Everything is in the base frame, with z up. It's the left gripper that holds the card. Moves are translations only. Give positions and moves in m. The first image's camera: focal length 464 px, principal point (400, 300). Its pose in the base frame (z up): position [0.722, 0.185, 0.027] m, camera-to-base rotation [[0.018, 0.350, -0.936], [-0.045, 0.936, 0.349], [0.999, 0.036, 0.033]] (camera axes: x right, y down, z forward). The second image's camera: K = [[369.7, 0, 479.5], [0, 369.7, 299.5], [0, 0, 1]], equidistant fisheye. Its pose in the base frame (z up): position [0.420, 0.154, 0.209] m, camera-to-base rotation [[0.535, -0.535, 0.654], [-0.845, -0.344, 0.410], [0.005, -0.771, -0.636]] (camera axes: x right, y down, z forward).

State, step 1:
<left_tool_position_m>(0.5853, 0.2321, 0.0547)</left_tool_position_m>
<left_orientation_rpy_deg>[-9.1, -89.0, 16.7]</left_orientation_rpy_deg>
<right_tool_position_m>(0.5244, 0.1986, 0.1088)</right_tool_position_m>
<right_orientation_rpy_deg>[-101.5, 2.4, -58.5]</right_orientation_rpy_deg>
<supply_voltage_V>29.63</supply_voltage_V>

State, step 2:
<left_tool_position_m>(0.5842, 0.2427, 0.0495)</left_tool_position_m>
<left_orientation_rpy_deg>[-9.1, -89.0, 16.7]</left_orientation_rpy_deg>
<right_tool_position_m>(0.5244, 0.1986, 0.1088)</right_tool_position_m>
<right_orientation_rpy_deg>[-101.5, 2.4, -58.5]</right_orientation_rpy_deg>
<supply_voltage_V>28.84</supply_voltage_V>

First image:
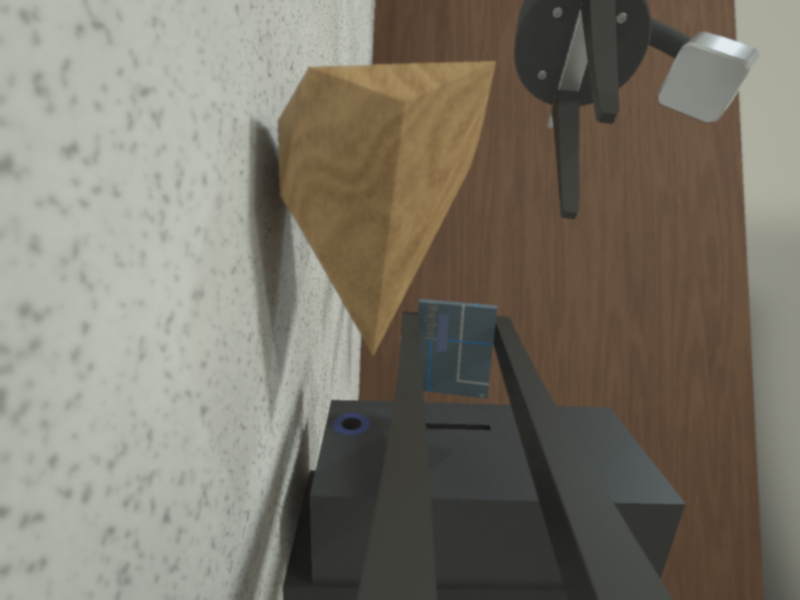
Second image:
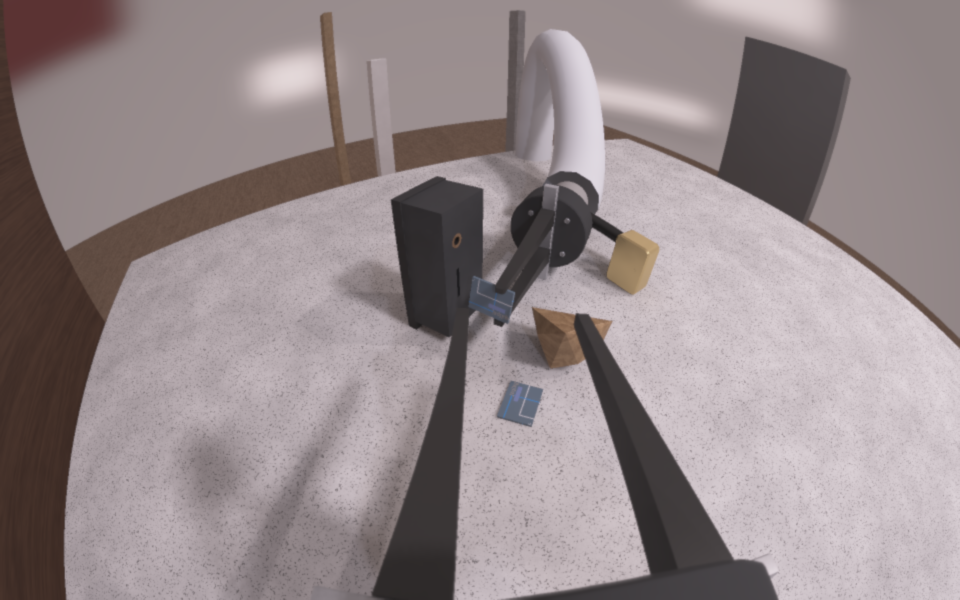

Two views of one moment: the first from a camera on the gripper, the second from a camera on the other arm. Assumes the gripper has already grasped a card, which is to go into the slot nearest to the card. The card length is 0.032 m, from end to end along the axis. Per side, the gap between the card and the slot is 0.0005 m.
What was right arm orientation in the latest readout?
[-101.5, 2.4, -58.5]
